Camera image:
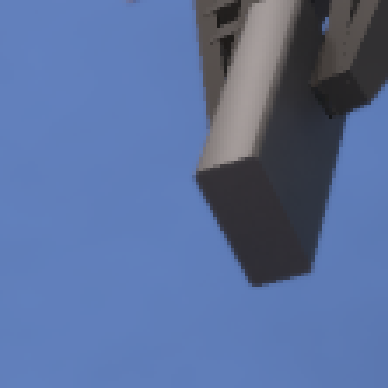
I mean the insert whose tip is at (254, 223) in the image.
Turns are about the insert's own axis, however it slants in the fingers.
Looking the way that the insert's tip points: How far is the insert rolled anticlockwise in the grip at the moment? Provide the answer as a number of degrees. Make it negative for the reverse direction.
7
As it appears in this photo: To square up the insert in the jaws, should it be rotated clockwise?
No
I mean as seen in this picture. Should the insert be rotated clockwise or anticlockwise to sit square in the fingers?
Anticlockwise
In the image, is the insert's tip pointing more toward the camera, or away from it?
Toward
